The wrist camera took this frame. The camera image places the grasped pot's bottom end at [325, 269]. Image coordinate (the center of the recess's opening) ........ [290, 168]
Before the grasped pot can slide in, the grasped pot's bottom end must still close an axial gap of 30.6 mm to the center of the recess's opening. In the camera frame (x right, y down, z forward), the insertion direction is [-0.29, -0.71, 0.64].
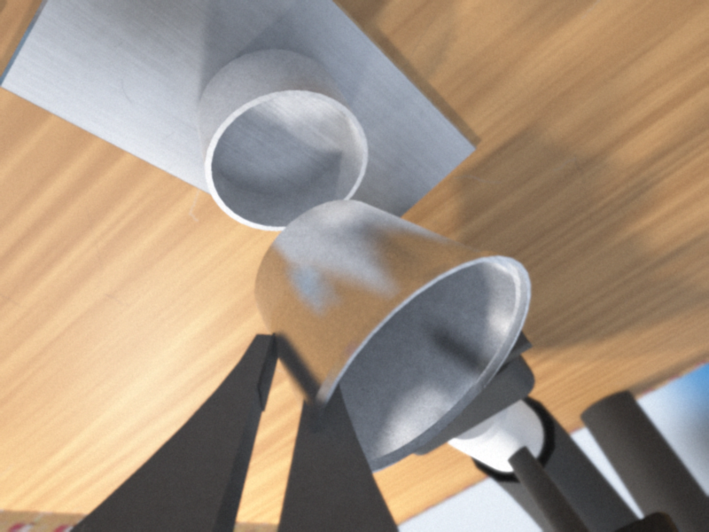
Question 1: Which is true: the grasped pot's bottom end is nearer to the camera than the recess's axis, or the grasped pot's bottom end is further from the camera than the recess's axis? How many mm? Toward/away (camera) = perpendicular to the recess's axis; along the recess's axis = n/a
further, 12.4 mm
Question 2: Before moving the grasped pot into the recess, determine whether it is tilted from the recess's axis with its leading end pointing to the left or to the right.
left
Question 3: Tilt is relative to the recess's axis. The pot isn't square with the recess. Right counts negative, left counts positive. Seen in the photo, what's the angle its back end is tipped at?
-18.8°
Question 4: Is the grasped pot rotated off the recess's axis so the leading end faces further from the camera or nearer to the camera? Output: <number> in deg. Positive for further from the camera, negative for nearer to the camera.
2.8
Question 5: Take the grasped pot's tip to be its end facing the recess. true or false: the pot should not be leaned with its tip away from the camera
true
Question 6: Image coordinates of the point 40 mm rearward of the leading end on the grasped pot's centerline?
[422, 366]
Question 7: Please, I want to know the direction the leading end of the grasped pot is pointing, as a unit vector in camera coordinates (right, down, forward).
[-0.57, -0.53, 0.62]
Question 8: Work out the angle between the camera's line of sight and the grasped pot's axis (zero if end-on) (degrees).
48.9°
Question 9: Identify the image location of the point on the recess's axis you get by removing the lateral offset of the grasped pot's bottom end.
[315, 238]
